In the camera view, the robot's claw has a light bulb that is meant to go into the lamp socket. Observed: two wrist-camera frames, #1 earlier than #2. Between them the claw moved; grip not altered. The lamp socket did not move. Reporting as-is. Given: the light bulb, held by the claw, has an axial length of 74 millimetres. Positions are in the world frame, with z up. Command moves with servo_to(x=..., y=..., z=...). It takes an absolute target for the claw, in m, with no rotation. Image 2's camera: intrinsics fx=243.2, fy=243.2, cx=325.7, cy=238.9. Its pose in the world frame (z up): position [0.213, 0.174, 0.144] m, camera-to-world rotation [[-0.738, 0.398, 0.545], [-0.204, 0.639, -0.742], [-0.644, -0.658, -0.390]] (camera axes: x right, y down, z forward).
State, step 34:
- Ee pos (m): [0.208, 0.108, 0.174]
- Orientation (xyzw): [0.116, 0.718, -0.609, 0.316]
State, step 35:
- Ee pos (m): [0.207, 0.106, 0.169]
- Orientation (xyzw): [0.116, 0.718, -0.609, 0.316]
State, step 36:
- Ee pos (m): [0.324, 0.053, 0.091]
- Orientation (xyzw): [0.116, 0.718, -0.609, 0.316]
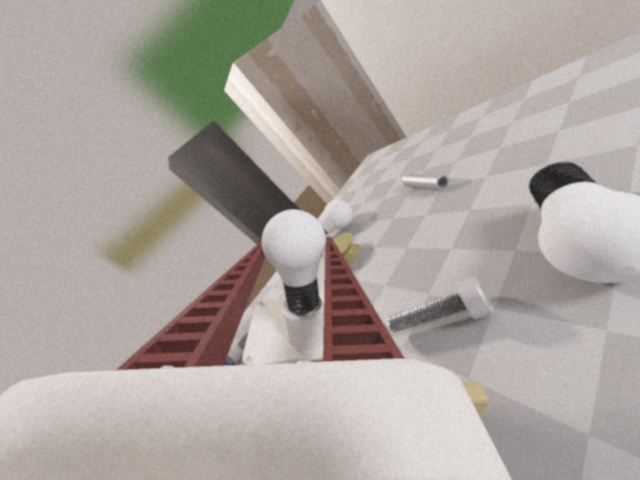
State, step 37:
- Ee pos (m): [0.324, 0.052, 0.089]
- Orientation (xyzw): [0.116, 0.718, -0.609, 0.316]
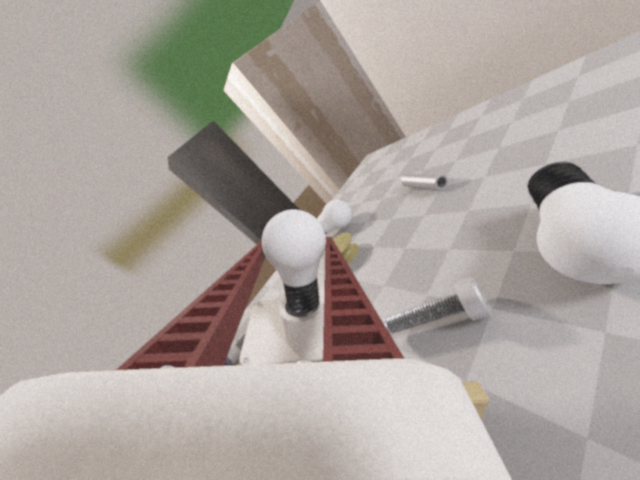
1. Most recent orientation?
[0.116, 0.718, -0.609, 0.316]
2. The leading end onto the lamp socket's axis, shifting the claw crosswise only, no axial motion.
servo_to(x=0.325, y=0.052, z=0.090)
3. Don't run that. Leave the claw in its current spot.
servo_to(x=0.324, y=0.052, z=0.089)
